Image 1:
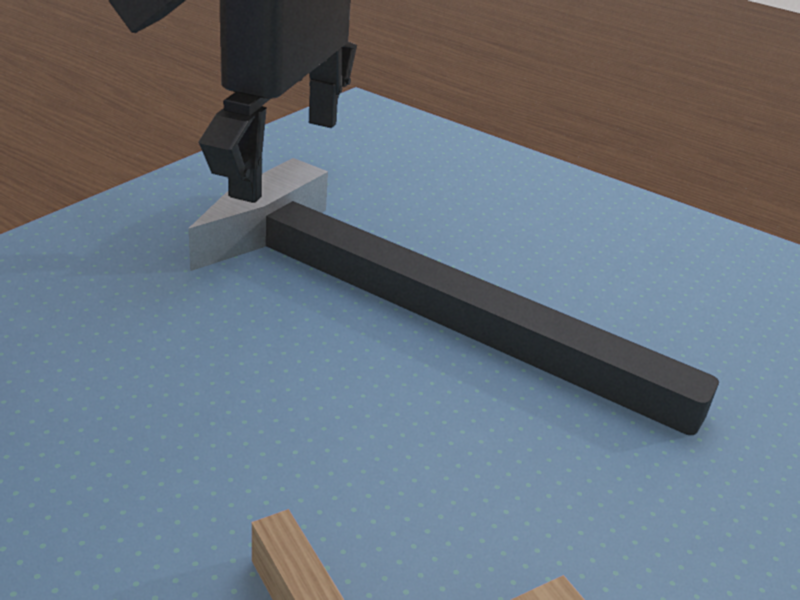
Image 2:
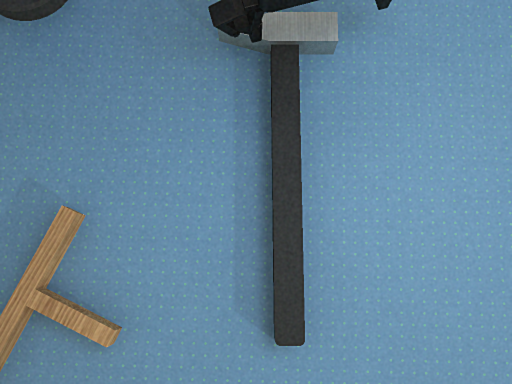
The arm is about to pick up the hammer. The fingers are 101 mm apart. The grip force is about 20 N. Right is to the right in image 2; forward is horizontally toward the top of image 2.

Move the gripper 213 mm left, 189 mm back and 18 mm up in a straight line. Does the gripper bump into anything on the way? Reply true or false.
false
